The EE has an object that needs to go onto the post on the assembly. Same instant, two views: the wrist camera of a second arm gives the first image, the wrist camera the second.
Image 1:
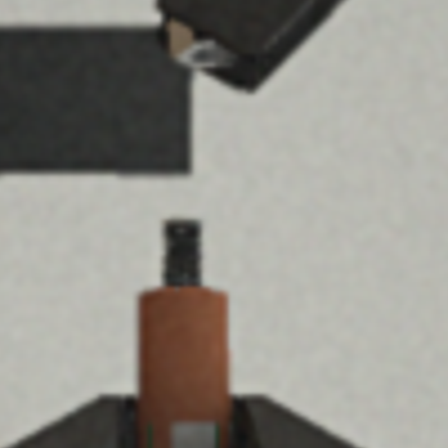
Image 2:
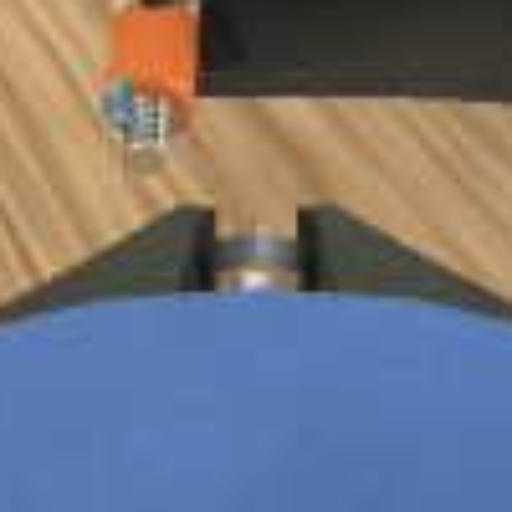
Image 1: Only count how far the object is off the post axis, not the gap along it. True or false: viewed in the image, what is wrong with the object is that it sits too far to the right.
True

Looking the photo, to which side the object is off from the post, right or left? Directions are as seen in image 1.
Right

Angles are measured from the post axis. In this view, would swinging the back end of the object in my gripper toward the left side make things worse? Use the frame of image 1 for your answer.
Yes

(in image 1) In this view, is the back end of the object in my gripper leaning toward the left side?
Yes

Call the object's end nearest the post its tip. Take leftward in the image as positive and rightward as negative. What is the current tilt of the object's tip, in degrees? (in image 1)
-6.5°

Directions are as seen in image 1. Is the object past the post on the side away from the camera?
No
